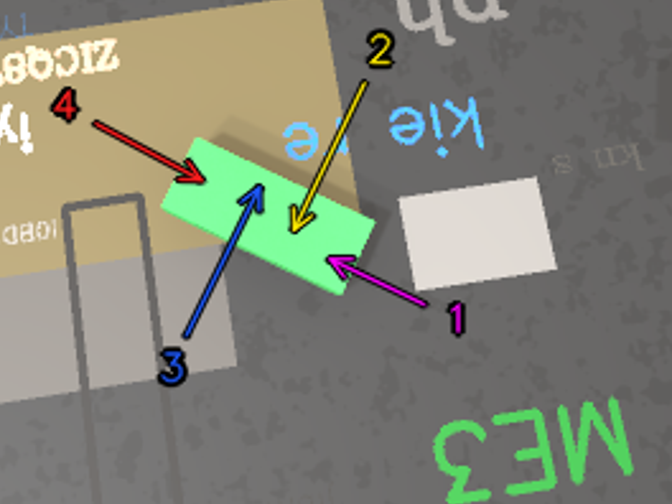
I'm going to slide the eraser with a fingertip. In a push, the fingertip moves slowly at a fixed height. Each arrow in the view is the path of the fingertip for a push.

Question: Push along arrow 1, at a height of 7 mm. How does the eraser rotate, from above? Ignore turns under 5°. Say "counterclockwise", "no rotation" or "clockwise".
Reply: no rotation
